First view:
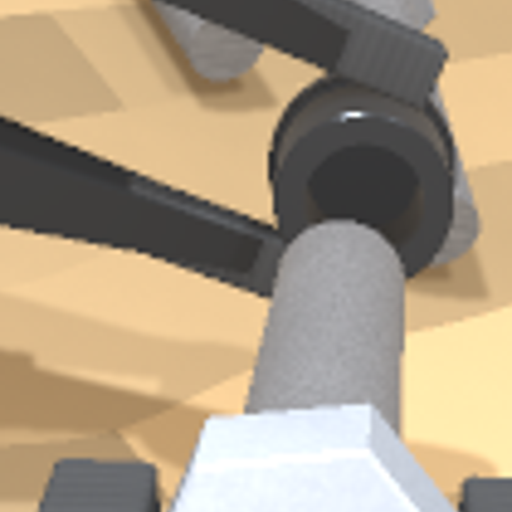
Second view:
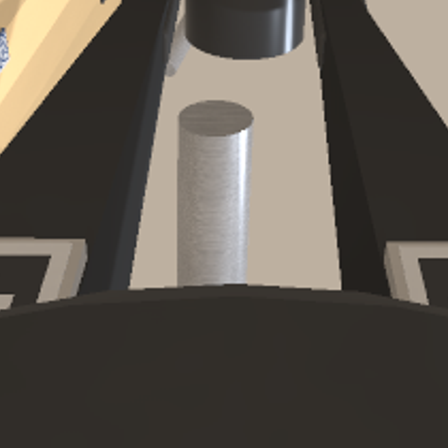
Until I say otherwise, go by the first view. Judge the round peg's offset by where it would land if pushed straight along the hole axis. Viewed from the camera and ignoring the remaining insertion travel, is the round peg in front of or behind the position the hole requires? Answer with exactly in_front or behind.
behind
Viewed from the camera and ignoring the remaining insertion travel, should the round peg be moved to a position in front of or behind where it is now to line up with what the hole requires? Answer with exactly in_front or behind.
in_front
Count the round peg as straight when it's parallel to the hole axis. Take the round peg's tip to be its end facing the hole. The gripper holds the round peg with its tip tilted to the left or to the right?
The tip is tilted to the right.
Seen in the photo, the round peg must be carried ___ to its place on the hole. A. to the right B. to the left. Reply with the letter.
A
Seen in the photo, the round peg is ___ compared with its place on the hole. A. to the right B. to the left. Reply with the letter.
B
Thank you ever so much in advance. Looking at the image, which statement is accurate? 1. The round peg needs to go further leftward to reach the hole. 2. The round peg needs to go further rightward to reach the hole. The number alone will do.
2
